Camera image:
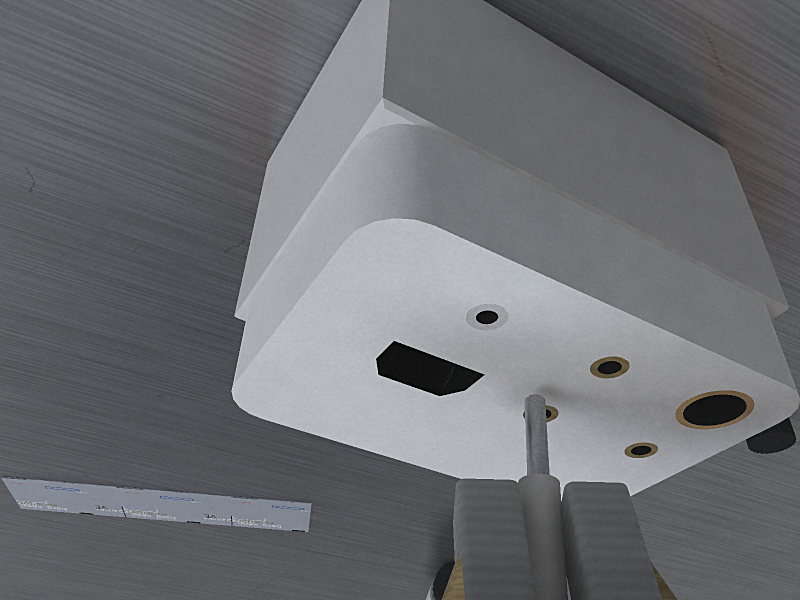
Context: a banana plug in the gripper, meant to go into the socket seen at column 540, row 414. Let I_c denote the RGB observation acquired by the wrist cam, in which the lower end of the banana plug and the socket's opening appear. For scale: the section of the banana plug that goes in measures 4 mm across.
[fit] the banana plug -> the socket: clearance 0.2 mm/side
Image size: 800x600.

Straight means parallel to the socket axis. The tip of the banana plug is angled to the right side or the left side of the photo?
It is angled to the right side.

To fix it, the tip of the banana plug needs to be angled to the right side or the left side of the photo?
It needs to be angled to the left side.

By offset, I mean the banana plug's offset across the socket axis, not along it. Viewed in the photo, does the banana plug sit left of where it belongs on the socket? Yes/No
Yes

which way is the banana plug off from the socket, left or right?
left

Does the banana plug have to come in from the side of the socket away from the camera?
No
